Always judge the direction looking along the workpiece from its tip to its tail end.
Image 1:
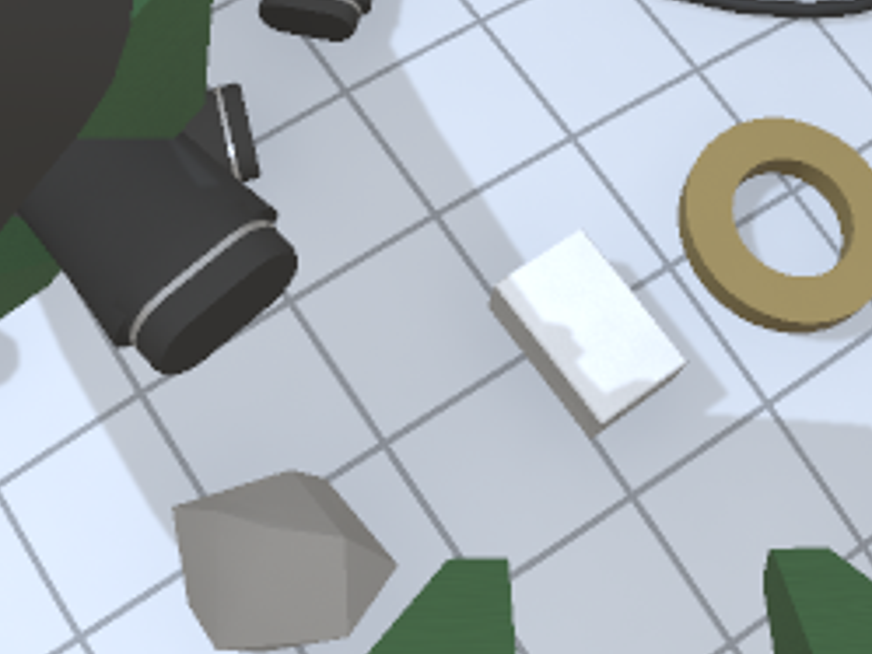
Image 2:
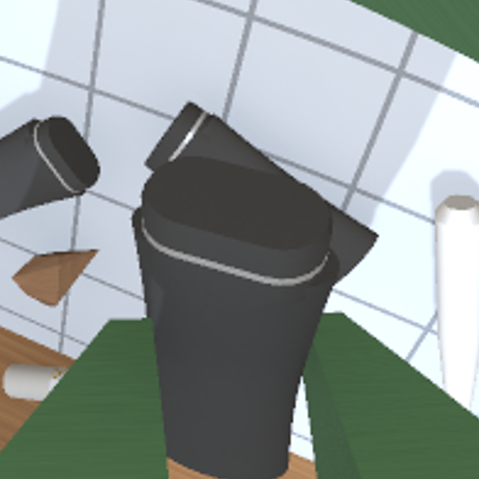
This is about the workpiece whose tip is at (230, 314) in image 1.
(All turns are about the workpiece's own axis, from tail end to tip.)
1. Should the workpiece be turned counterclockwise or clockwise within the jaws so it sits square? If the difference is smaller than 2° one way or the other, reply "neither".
Counterclockwise
